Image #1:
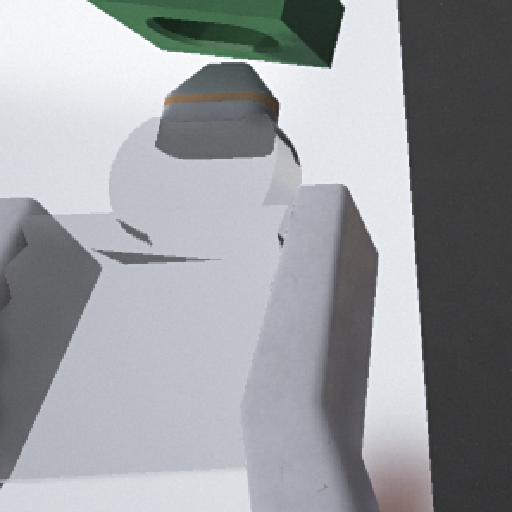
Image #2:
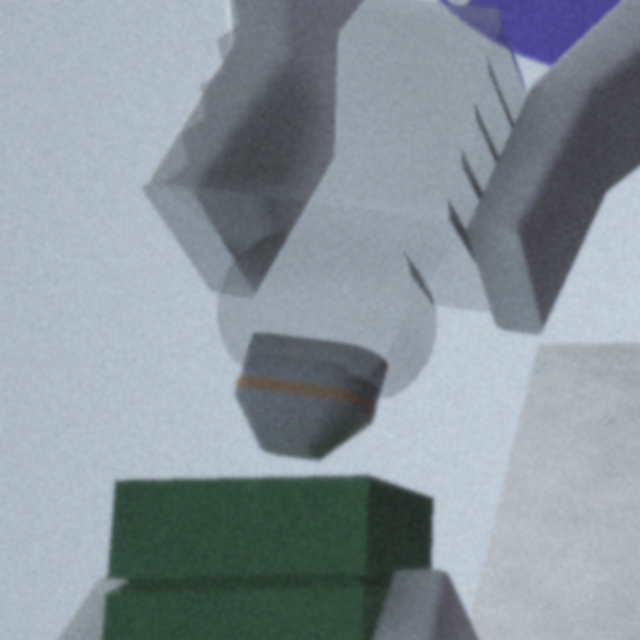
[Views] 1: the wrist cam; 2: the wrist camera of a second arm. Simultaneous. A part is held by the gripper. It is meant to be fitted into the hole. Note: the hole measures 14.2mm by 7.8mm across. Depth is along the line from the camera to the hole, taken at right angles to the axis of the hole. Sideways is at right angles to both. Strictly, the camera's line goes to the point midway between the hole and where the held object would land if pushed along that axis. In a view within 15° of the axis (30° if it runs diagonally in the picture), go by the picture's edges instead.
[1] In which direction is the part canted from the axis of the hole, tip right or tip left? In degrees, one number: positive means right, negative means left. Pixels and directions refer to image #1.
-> -4
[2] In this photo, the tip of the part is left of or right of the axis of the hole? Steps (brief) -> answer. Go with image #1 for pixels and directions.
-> Tip at (230, 67), hole at (216, 36)
Gap along the axis ≈ 2.9 mm
Pushed straight in, it lands at (236, 44)
Its miss has a component of 21.4 px right
Scale that way ≈ 9.33 px/mm
Offset = 21.4 / 9.33 = 2.3 mm
Answer: right
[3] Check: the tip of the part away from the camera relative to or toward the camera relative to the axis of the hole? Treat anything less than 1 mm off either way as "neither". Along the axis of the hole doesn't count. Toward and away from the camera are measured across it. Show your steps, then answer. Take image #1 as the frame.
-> Image #1: tip at (230, 67), hole at (216, 36)
Image #2: tip at (290, 454), hole at (288, 489)
Let g be the gap along the axis, d the offset away from image #1's camera, and s the offset to the right in image #1
s ≈ 2.3 mm
In image #1 it looks 3.2 mm out along the axis: 0.96 g + 0.29 d = 3.2
In image #2 it looks 0.0 mm across the axis (right is positive): -0.85 d + 0.53 s = 0.0
Solving: g = 2.9 mm, d = 1.4 mm
Answer: away
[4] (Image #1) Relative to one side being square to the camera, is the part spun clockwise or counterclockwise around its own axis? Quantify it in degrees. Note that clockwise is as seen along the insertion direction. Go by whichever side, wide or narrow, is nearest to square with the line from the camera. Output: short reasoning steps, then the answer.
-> Across its tip, its midline runs from (207, 68) to (252, 66)
Square to the camera, that would run from (205, 63) to (254, 71)
So it's rolled about 28° counterclockwise
Answer: counterclockwise, 28°
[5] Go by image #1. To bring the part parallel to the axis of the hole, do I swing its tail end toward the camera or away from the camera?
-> away
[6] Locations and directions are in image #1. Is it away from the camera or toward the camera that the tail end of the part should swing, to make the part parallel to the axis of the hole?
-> away
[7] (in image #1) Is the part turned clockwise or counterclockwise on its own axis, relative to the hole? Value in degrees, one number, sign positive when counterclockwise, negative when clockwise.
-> 0
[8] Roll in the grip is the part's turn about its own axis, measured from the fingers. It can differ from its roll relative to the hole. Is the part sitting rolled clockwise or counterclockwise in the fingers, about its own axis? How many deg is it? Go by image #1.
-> 0°
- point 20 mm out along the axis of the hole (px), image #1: (170, 201)
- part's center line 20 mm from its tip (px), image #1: (200, 227)
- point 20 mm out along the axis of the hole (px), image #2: (299, 288)
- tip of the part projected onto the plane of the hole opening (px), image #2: (289, 485)
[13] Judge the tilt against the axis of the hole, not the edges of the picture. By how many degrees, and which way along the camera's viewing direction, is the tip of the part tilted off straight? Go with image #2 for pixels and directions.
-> 3° toward the camera
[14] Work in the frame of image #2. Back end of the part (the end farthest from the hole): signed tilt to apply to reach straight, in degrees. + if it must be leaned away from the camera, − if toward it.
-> -3°
